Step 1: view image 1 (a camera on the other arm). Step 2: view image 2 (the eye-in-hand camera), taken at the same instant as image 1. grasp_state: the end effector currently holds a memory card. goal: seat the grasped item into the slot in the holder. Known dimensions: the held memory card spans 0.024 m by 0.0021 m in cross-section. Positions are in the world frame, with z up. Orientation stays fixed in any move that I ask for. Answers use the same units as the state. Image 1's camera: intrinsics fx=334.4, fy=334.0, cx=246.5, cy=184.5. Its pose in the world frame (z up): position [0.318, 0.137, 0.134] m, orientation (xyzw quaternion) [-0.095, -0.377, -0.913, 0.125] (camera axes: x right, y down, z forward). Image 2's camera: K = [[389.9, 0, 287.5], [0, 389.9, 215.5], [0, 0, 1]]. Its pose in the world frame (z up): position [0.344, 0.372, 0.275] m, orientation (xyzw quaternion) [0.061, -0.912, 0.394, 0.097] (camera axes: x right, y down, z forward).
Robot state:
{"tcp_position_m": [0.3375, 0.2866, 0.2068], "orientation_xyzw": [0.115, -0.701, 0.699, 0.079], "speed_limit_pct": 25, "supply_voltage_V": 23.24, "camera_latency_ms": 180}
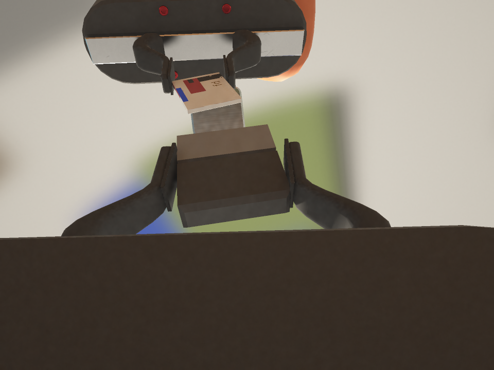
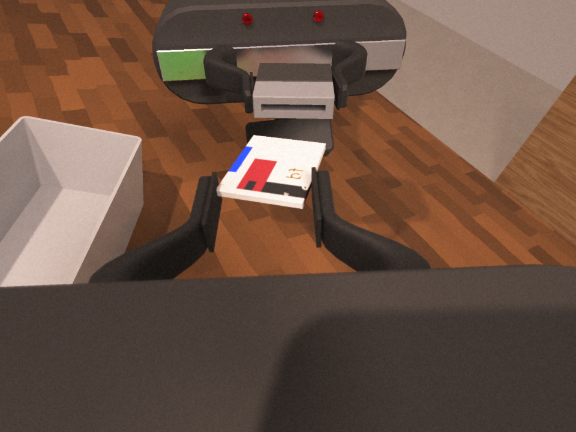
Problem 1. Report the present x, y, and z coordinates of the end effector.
[0.3375, 0.2866, 0.2068]
